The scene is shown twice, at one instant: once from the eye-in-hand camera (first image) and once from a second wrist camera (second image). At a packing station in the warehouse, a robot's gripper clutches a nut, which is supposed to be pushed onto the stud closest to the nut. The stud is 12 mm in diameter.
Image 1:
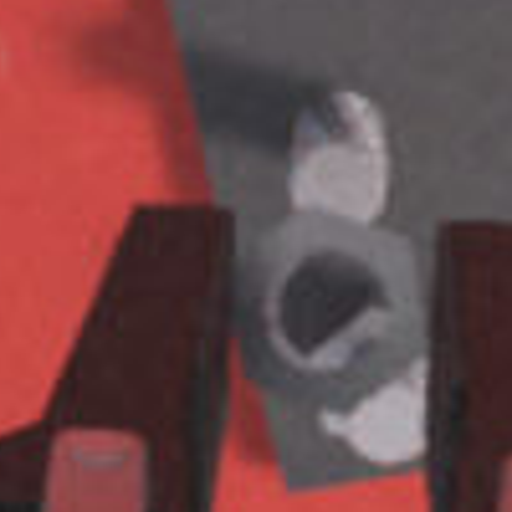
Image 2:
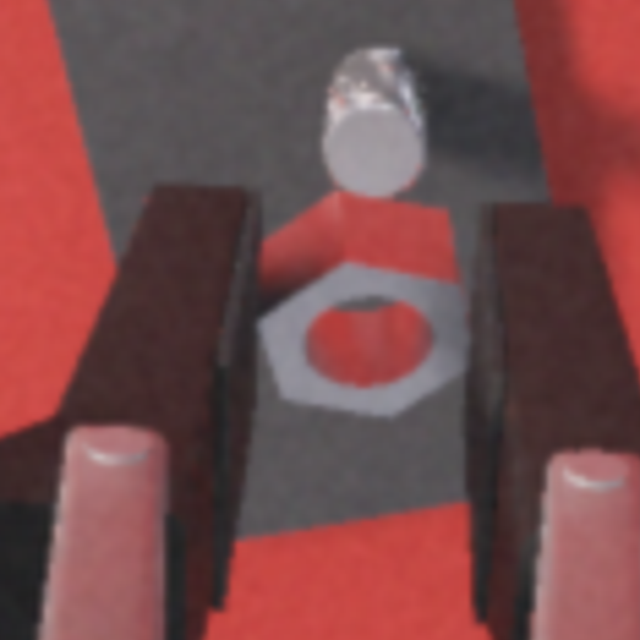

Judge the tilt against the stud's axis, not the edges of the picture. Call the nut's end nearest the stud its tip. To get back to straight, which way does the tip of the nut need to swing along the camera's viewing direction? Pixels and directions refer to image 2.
Away from the camera
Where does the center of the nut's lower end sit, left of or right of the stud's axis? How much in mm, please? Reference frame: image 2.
0.7 mm left
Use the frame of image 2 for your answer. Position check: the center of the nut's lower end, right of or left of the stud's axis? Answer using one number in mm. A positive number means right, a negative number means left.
-0.7
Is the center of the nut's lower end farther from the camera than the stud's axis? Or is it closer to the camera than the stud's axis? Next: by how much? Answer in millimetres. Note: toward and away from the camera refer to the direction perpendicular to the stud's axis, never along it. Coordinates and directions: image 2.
0.5 mm closer
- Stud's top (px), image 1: [337, 190]
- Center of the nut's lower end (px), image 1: [337, 309]
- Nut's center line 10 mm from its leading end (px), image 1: [326, 310]
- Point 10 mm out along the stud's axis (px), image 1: [335, 218]
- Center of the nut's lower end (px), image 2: [360, 268]
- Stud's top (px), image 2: [374, 152]
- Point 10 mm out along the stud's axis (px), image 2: [372, 181]
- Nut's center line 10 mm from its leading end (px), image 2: [368, 341]
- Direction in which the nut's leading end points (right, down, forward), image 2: [-0.11, -0.68, 0.73]
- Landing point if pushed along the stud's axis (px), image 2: [368, 147]
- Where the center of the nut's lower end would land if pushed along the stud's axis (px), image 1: [342, 194]
